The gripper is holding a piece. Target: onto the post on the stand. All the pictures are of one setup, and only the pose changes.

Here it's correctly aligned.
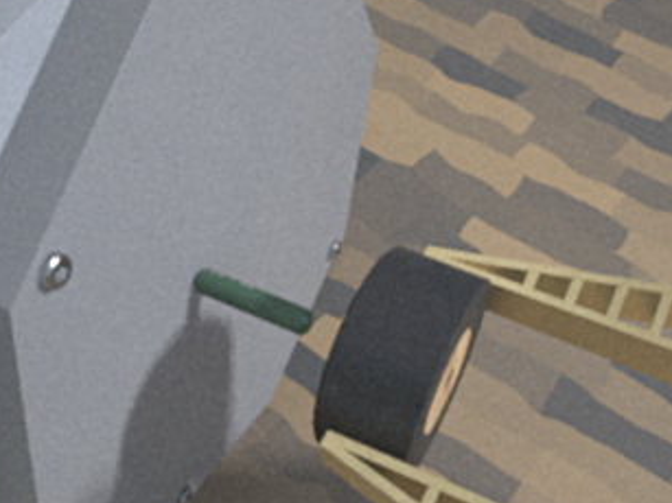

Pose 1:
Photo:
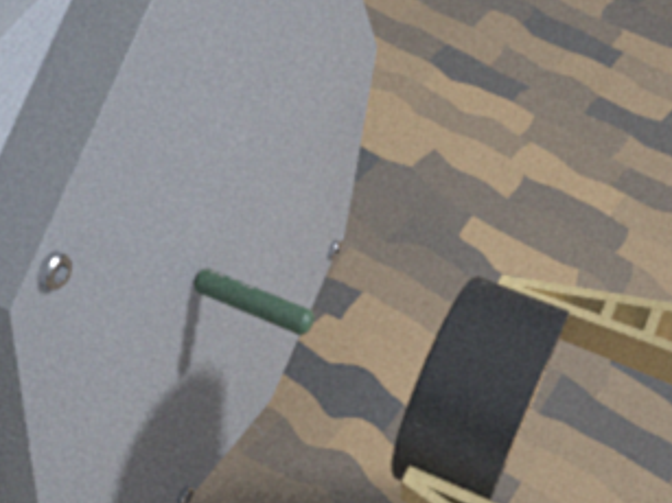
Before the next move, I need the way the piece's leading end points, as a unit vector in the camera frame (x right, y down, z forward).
[-0.90, -0.38, 0.21]

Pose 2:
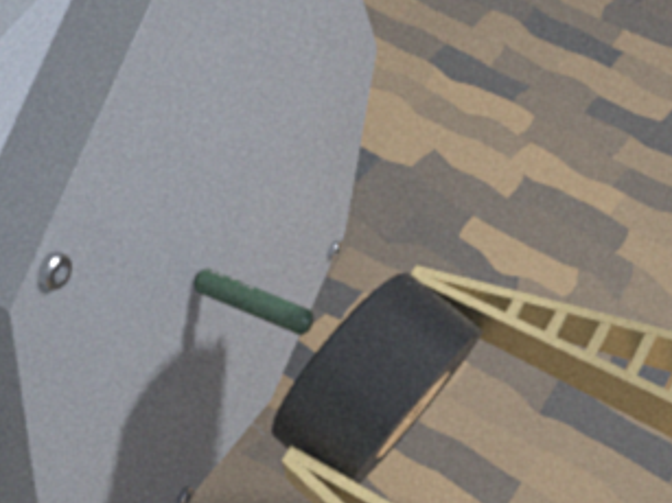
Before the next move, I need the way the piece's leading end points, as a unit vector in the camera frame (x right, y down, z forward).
[-0.76, -0.63, 0.15]

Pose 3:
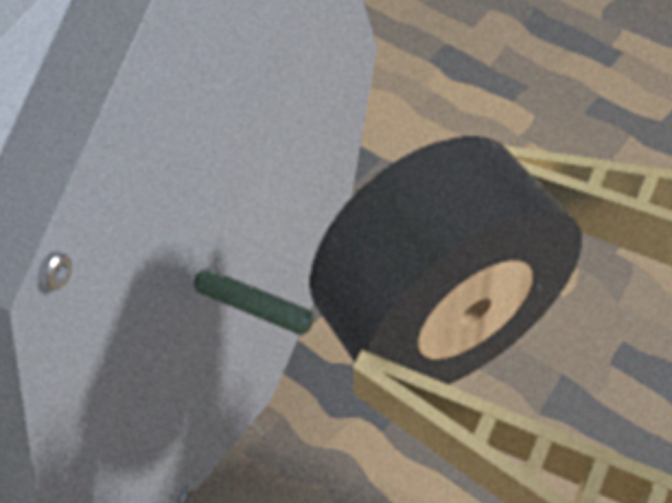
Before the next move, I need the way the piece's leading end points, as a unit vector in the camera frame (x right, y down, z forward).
[-0.51, -0.73, 0.45]

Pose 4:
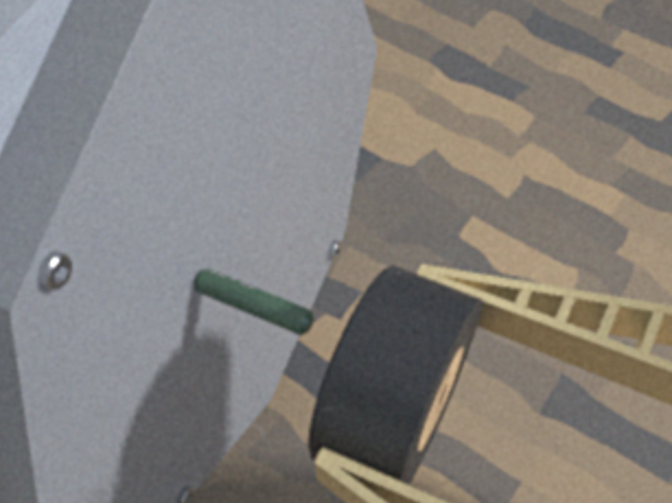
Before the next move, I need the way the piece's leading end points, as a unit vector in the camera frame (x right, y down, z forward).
[-0.91, -0.38, 0.19]

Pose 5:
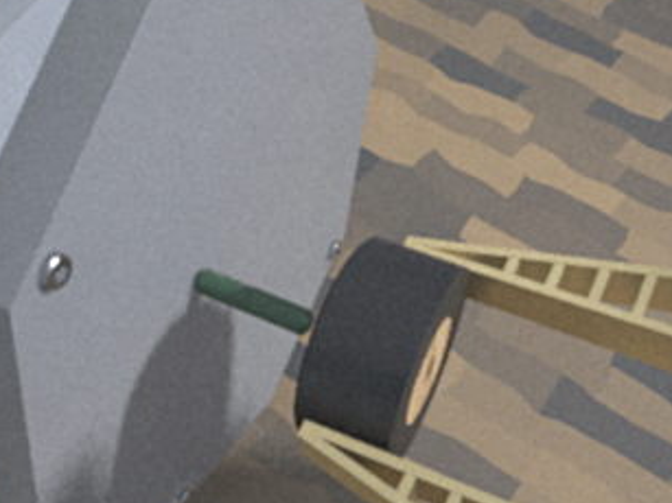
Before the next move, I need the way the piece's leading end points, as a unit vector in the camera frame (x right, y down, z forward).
[-0.91, -0.35, 0.21]

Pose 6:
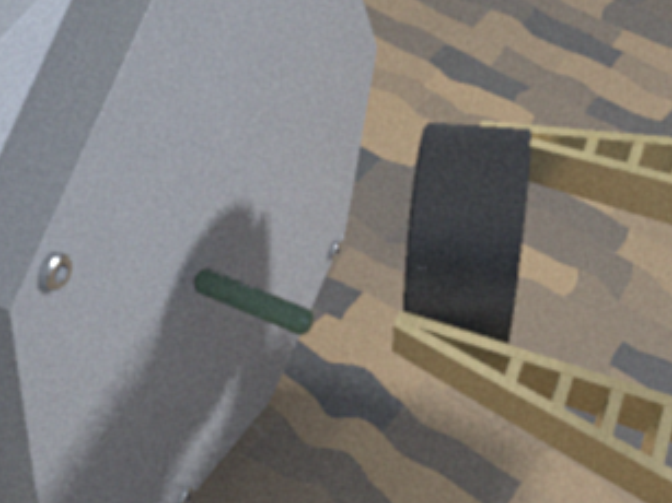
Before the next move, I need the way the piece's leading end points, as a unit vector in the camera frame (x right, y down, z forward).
[-0.99, -0.10, 0.12]

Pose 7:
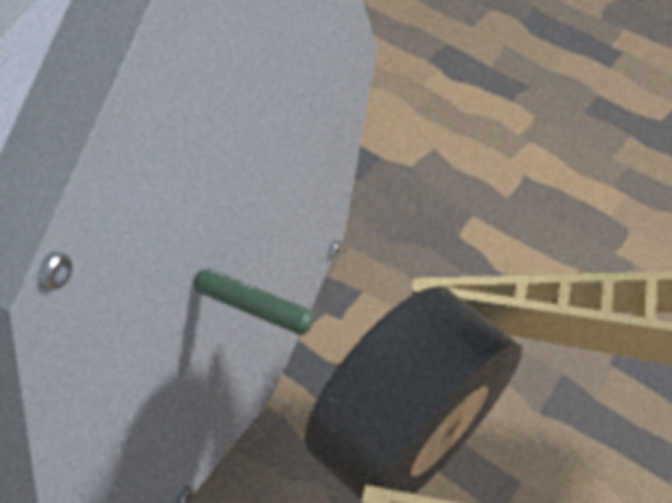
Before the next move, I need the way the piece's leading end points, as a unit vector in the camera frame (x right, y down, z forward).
[-0.72, -0.62, 0.31]
